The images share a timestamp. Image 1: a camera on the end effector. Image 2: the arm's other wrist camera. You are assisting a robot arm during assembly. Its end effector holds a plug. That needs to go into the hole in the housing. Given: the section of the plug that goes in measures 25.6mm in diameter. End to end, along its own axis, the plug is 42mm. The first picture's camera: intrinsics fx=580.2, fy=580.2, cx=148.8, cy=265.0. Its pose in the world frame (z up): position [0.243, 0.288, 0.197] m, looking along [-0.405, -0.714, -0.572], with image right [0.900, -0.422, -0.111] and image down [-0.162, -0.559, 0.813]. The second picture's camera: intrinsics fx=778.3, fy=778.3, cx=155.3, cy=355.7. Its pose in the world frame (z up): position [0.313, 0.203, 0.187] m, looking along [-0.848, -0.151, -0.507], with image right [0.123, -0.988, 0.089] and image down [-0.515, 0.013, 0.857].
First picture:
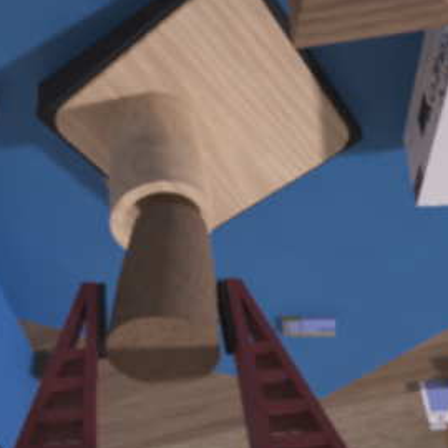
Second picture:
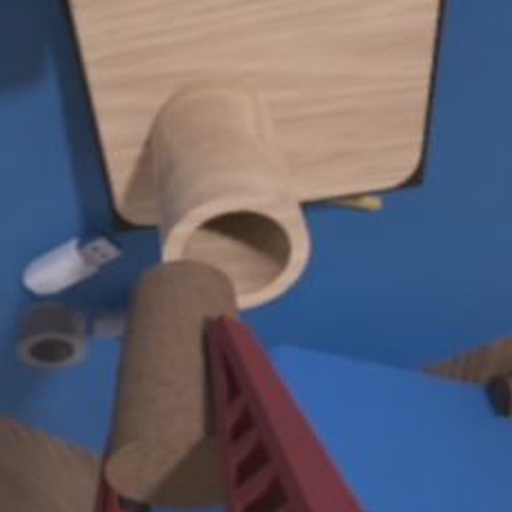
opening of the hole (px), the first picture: [162, 222]
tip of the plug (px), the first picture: [170, 232]
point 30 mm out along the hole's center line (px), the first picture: [170, 290]
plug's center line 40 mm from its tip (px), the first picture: [162, 346]
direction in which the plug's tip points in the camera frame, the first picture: [0.07, -0.72, 0.70]
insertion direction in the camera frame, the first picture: [-0.06, -0.73, 0.68]
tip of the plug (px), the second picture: [183, 295]
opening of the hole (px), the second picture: [235, 256]
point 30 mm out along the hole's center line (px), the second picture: [254, 347]
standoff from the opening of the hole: 23 mm
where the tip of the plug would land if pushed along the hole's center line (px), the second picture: [174, 227]
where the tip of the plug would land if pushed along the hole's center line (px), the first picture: [164, 181]

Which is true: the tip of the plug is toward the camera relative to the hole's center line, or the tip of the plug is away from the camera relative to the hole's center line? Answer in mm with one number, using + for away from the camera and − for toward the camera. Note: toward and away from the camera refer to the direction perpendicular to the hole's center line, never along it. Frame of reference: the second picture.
-11

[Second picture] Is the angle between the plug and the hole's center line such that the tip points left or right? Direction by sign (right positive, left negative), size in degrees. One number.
+6

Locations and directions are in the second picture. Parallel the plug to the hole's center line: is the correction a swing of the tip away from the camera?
yes

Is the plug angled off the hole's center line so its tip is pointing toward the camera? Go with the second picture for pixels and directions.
yes

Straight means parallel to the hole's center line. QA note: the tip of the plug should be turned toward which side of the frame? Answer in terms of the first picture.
Left

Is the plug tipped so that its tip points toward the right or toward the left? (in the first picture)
Its tip points toward the right.
